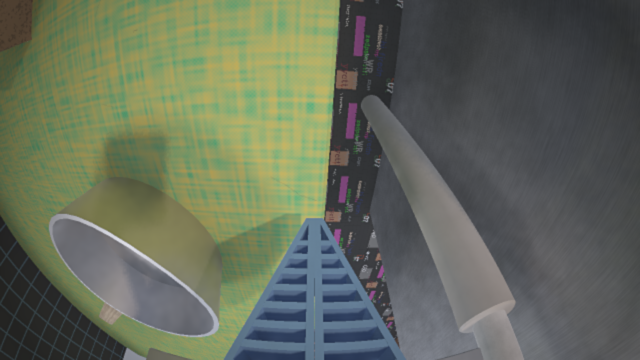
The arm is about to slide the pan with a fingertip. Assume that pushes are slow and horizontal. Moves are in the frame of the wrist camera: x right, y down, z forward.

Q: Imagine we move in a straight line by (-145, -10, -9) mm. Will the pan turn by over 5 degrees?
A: Yes
